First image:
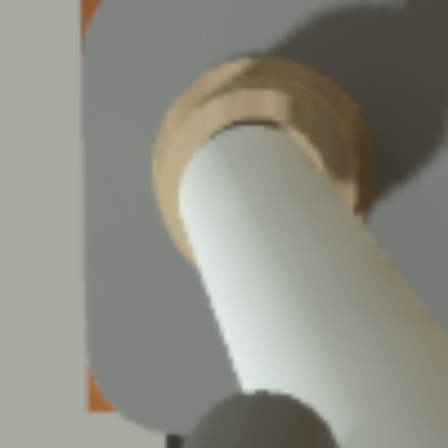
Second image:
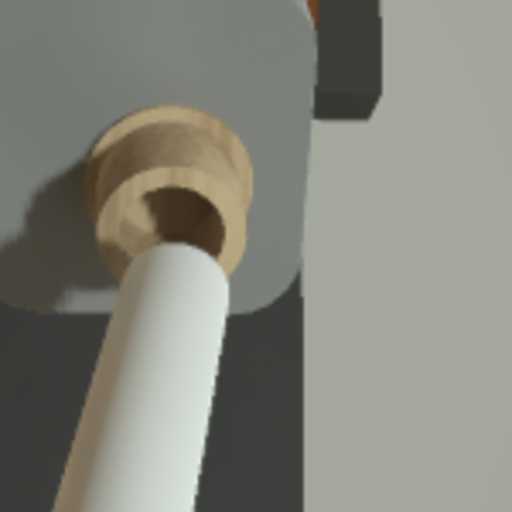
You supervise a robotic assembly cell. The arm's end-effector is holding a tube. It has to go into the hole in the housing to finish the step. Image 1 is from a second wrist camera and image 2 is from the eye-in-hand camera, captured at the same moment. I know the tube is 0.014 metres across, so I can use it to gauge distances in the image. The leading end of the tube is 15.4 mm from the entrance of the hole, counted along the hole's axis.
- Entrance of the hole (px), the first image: (257, 189)

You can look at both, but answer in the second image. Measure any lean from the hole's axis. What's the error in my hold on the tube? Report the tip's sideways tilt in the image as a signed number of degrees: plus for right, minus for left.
7°

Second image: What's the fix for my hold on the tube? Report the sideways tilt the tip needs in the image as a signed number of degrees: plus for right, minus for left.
-7°

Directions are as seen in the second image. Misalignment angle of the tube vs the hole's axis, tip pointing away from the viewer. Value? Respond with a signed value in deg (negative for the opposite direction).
3
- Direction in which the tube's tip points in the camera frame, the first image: [-0.09, -0.33, 0.94]
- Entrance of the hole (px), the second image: (171, 235)
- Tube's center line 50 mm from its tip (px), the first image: (308, 303)
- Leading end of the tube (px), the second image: (174, 293)
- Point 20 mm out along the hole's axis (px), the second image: (176, 302)
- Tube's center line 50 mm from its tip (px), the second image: (128, 490)
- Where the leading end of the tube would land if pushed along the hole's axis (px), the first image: (257, 179)

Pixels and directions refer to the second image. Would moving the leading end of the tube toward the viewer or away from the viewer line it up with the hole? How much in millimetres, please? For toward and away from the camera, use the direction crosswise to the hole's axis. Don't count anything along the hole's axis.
Toward, 1.0 mm

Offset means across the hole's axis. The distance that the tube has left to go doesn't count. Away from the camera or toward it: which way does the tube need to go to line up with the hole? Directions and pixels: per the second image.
toward
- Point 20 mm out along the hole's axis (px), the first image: (249, 215)

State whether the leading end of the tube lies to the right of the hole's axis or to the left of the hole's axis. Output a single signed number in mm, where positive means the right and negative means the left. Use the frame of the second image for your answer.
-0.1
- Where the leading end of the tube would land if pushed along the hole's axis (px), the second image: (171, 241)
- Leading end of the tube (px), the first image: (251, 198)
